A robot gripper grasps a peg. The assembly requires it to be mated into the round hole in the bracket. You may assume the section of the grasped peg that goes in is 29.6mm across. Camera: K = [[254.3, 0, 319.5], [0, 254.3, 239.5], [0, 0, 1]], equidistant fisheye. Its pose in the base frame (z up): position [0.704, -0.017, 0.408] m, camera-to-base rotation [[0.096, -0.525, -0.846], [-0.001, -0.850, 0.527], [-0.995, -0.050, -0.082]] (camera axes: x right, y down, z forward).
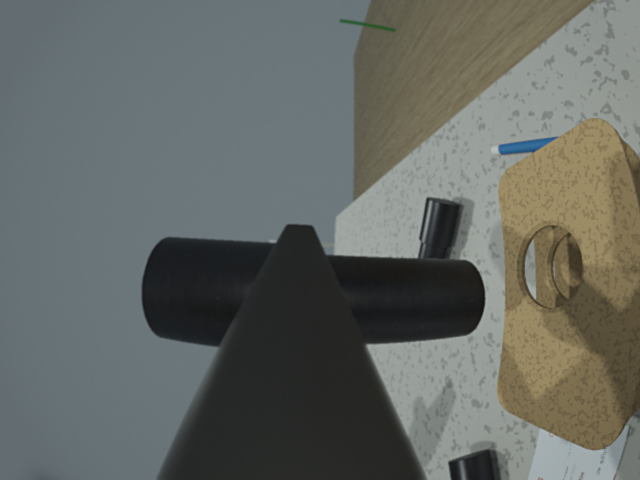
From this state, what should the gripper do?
Shift the peg 10.4 mm up in the image and 15.4 mm towards the camera. Then guide it straight in.
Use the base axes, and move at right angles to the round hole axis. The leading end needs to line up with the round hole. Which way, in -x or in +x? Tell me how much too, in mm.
18.1 mm +x
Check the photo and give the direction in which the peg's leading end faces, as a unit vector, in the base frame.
[0.00, 0.00, -1.00]
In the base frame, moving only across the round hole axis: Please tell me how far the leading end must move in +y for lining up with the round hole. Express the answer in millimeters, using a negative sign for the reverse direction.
3.9
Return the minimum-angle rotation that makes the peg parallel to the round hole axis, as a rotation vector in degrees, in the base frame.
[0, 0, 0]
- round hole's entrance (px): (547, 267)
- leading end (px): (464, 297)
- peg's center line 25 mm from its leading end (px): (408, 300)
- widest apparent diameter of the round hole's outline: 84 px
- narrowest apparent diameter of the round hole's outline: 61 px
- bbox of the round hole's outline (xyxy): [519, 224, 580, 309]
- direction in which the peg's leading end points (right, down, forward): [1.00, 0.05, 0.08]
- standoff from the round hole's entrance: 36.9 mm
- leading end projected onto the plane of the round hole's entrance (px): (522, 292)
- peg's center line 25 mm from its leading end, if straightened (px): (408, 300)
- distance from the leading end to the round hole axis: 18.6 mm
